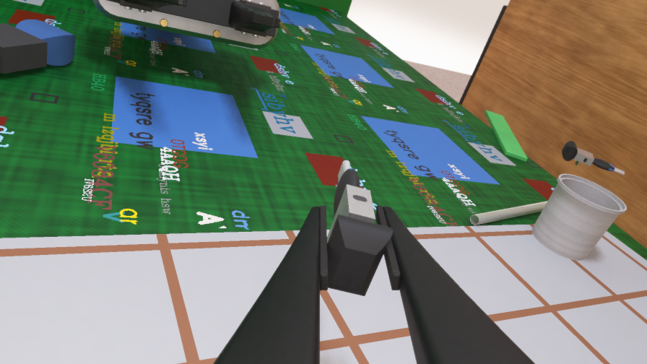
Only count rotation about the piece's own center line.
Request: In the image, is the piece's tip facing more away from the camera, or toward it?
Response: Away
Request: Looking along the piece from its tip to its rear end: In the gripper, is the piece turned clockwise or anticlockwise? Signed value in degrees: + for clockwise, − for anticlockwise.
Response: -17
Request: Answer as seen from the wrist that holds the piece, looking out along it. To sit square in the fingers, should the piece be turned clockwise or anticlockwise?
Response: Anticlockwise
